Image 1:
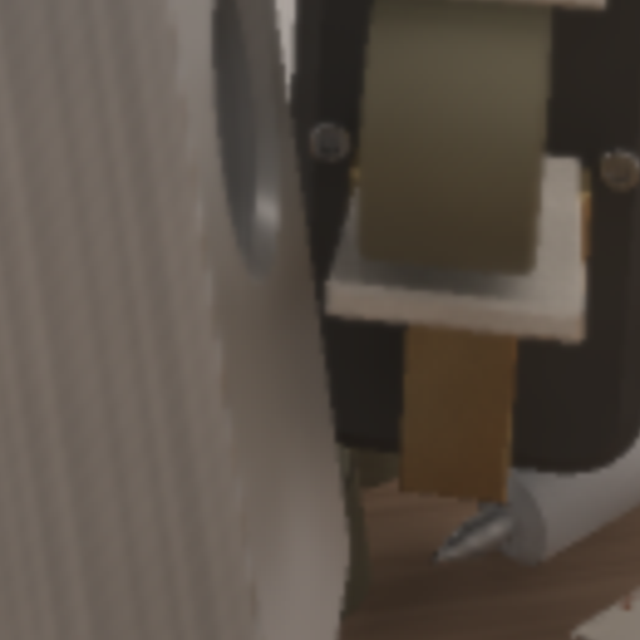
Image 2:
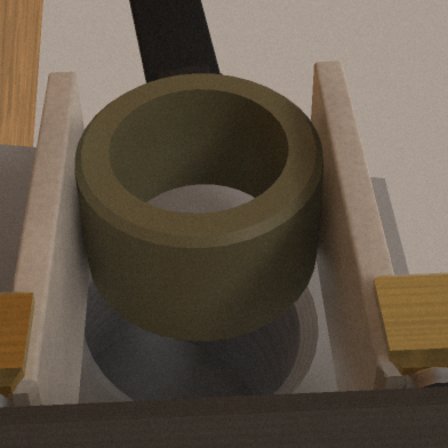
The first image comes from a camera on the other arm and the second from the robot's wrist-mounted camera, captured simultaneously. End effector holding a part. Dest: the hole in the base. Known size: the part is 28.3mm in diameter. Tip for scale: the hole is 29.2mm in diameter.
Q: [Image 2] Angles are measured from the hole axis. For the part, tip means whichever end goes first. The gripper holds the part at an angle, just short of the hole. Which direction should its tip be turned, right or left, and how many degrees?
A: Left, 10 degrees
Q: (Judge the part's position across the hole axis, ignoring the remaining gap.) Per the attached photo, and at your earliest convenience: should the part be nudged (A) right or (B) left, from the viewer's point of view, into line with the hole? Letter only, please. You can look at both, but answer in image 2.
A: A
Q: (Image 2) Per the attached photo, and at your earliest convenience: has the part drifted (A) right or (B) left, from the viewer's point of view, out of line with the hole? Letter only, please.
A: B
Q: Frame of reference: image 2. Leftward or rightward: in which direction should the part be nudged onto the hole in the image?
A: Rightward
